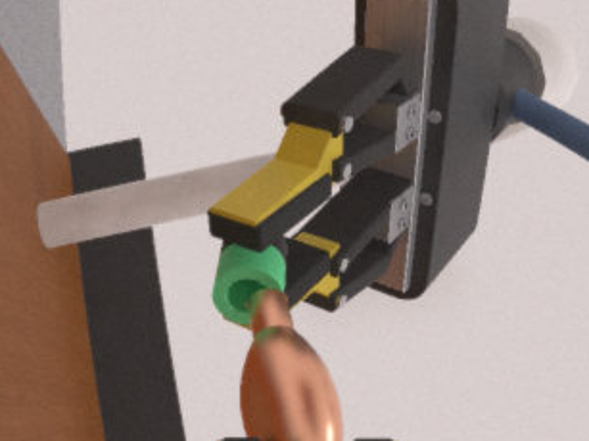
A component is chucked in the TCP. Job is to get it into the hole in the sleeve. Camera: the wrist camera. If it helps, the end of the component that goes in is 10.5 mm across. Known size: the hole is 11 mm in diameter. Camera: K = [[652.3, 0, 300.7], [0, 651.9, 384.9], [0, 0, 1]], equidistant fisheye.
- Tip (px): (266, 301)
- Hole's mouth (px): (247, 297)
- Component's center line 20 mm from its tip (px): (280, 364)
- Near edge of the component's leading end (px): (269, 288)
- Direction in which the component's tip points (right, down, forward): [-0.20, -0.83, 0.52]
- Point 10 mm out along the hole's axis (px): (244, 322)
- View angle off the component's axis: 51 deg
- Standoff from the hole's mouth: 2 mm
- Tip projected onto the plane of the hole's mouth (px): (267, 296)
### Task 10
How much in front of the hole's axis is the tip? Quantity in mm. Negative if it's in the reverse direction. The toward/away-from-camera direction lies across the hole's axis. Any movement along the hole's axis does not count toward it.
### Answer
1
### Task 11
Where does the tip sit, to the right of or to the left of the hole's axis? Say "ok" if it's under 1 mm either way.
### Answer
Right
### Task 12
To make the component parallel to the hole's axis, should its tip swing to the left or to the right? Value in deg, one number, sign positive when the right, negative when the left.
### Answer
14
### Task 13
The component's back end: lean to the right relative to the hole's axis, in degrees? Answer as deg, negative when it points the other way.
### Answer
14
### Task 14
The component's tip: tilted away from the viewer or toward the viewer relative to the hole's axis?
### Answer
Toward
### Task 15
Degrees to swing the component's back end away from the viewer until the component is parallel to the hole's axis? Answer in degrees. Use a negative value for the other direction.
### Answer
-10
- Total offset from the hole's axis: 5 mm
